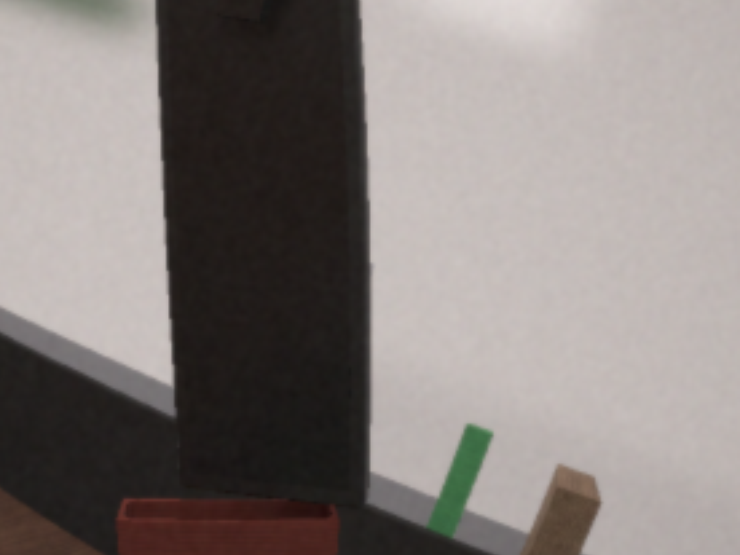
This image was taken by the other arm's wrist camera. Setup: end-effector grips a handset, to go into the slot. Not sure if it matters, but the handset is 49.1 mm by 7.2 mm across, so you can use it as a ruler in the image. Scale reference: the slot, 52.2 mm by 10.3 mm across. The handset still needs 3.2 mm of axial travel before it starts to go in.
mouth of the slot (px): (227, 510)
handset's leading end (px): (272, 494)
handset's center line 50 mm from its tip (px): (266, 300)
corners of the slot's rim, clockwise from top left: (127, 500), (328, 500), (333, 518), (122, 518)
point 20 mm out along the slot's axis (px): (227, 437)
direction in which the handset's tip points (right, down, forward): [0.04, 0.99, 0.16]
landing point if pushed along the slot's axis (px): (271, 505)
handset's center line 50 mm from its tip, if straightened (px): (275, 300)
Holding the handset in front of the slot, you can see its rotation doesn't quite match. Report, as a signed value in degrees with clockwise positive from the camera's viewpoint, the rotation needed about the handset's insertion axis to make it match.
-22 degrees
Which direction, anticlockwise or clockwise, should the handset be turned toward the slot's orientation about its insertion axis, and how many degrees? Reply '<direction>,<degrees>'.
anticlockwise,22
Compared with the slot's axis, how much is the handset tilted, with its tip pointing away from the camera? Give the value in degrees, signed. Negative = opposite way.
0
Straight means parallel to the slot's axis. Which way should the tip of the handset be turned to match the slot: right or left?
Left
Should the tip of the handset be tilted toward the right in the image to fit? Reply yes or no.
no
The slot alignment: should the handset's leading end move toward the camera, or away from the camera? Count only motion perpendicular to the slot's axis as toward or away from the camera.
toward
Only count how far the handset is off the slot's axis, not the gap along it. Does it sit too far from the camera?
Yes.
